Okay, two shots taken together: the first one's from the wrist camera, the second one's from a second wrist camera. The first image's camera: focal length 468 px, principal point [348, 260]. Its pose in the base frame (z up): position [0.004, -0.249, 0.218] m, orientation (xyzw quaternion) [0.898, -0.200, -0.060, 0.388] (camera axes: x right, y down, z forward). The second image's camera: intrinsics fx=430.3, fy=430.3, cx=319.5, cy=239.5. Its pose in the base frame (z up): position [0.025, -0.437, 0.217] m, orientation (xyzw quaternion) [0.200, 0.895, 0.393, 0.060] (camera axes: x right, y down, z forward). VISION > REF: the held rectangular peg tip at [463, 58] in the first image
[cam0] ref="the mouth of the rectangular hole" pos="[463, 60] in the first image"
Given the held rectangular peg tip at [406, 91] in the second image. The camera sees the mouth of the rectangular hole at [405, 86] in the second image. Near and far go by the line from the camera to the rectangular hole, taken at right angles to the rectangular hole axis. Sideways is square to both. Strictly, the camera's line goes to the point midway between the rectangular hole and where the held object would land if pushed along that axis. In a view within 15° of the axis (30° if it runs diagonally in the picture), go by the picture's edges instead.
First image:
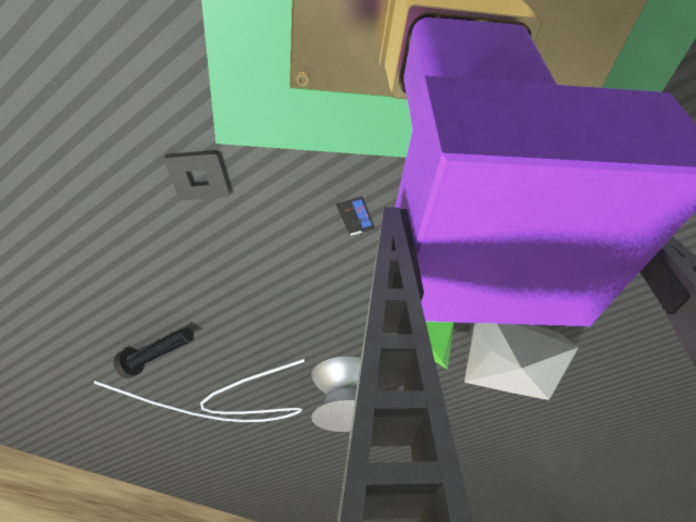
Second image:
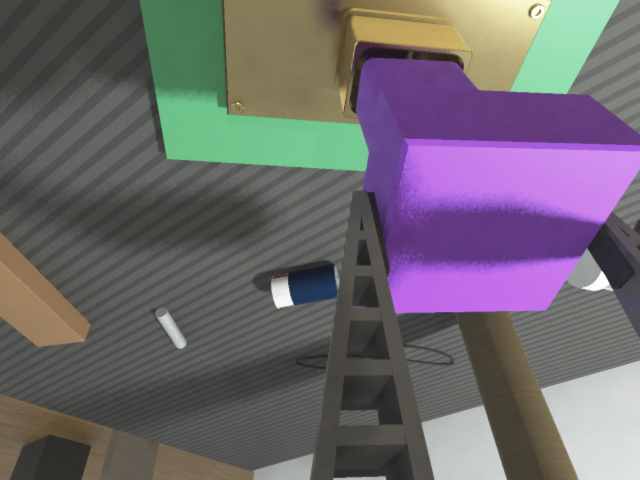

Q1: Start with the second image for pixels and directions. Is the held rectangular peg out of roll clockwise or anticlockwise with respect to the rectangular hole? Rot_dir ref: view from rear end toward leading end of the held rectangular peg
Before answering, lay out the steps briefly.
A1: Across its leading end, its midline runs from [358, 89] to [453, 93]
Matched to the rectangular hole, that would run from [358, 88] to [452, 95]
So it's rolled about 2° anticlockwise
=> anticlockwise

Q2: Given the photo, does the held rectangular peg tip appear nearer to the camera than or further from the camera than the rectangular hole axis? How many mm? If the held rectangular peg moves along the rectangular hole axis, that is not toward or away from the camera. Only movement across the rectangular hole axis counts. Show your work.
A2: The second image: leading end at [406, 91], rectangular hole at [405, 86]
The first image: leading end at [463, 58], rectangular hole at [463, 60]
Let g be the gap along the axis, d the offset away from the second image's camera, and s the offset to the right in the second image
s ≈ -0.3 mm
In the second image it looks 2.2 mm out along the axis: 0.5 g + 0.86 d = 2.2
In the first image it looks -0.6 mm out along the axis: 0.46 g - 0.88 d - 0.12 s = -0.6
Solving: g = 1.7 mm, d = 1.6 mm
=> 1.6 mm further

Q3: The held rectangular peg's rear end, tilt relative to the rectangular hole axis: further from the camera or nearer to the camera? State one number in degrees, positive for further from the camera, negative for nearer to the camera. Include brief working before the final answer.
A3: If it were straight, the held rectangular peg would be seen about 31° from end-on
It's seen about 28° from end-on
Its rear end leans 31 - 28 = 3° nearer to the camera, so its leading end points further from the camera
=> -3

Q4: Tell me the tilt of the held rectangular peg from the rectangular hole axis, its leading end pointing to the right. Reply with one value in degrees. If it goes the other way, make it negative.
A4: -4
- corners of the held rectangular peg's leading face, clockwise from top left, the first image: [415, 16], [532, 25], [506, 95], [401, 88]
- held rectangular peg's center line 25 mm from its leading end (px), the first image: [476, 96]
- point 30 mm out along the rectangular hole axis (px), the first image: [483, 99]
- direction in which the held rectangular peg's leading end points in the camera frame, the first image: [-0.02, -0.78, 0.63]
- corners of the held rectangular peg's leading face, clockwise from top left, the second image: [363, 57], [462, 62], [444, 122], [354, 119]
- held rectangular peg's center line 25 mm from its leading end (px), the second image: [421, 118]
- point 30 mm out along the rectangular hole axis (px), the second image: [419, 124]
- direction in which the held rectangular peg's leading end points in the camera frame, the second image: [-0.08, -0.67, 0.74]
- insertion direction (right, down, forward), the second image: [-0.05, -0.73, 0.68]
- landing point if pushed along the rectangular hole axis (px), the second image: [405, 89]
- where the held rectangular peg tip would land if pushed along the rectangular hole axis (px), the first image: [462, 56]
